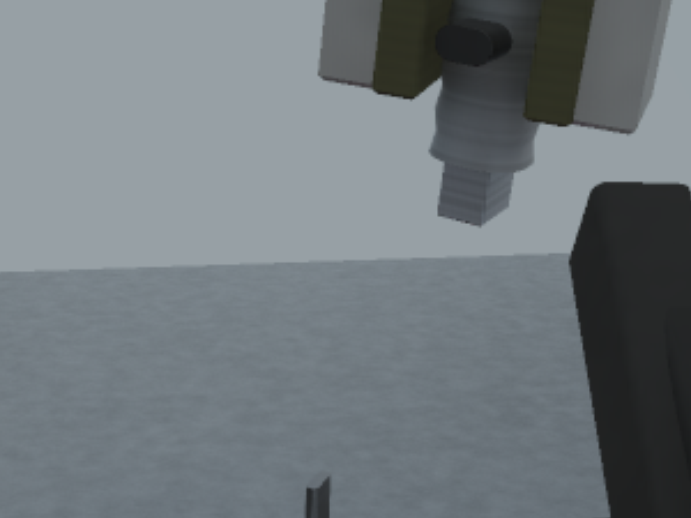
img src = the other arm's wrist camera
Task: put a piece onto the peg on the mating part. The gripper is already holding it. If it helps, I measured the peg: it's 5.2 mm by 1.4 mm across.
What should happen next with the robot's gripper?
Tilt the piece's top 5 degrees left and 8 degrees away from the camera, pivoting on its leading end. Twist it 9 degrees counterclockwise, as seen from its top. Move the piece 16.8 mm left and 49.6 mm toward the camera. Then slide it straight on.
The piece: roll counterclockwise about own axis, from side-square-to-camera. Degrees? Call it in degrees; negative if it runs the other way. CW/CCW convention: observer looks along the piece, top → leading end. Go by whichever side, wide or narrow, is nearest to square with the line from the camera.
-19
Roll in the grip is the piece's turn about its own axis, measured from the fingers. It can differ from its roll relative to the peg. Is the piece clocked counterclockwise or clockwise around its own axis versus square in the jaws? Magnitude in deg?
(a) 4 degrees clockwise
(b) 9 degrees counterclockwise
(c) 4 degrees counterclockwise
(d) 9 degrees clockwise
d
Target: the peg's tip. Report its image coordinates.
(318, 479)
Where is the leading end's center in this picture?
(472, 211)
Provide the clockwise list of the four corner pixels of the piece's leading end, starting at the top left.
(435, 215), (464, 197), (509, 208), (481, 227)
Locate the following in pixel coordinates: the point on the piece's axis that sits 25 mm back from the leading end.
(501, 30)
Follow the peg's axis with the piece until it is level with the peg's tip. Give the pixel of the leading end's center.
(464, 352)
